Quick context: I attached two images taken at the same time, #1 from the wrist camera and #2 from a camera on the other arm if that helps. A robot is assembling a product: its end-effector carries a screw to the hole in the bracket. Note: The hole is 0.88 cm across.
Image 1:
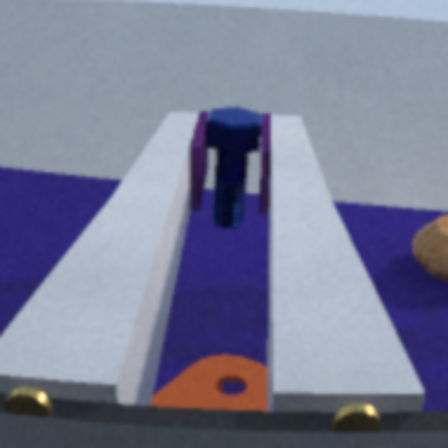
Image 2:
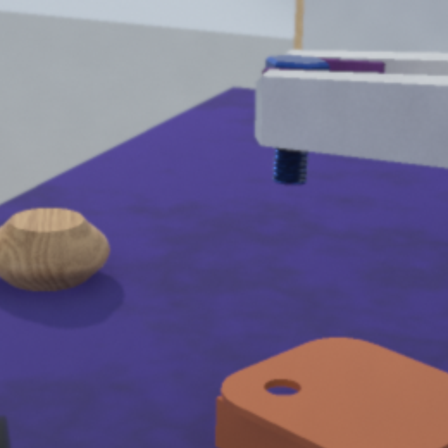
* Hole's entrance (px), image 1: (231, 385)
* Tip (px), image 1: (227, 222)
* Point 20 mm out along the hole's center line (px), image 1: (231, 326)
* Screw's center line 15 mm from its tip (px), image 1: (231, 165)
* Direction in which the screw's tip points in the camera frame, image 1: [-0.08, 0.93, 0.37]
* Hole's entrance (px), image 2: (282, 387)
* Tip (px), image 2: (289, 181)
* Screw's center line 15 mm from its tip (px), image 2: (293, 115)
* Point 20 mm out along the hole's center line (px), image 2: (285, 307)
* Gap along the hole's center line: 51 mm
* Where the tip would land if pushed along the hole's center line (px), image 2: (281, 389)
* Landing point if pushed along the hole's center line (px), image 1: (226, 385)
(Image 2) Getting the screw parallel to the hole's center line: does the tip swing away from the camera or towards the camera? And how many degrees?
2.6° away
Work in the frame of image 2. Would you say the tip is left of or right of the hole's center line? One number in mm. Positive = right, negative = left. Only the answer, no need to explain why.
0
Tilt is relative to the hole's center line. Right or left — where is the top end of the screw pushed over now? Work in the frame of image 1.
It is pushed over to the right.
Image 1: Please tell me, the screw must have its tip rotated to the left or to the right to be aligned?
To the right.
